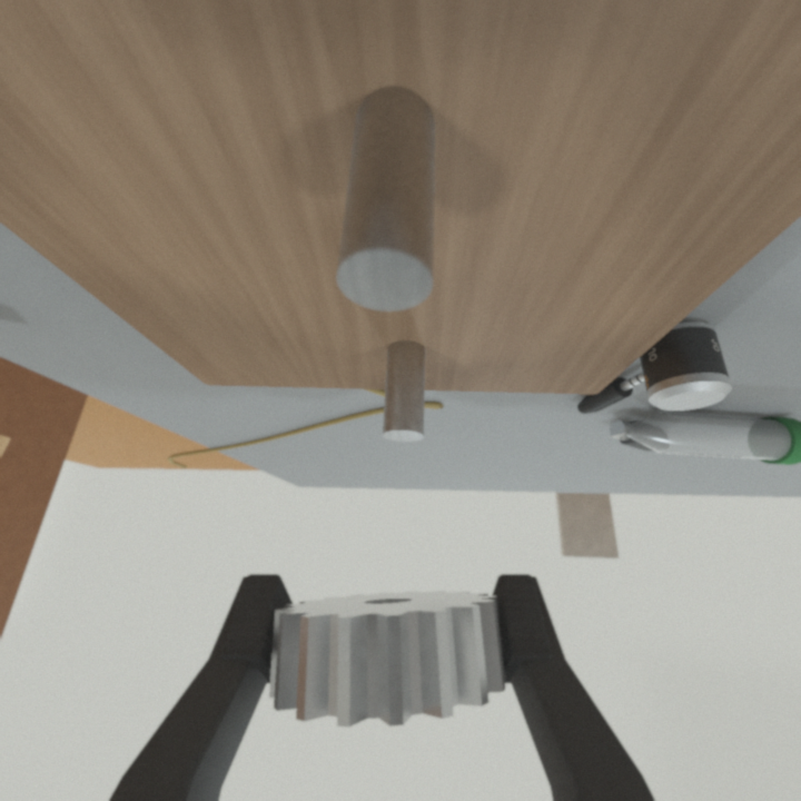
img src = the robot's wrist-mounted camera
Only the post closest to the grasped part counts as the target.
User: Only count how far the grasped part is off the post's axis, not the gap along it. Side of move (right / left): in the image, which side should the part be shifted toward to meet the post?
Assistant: Right

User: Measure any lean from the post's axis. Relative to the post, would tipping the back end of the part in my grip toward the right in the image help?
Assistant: No

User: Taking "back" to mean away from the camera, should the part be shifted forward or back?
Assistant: forward

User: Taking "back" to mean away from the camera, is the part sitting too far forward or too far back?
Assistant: too far back

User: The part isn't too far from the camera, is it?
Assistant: Yes, it is.
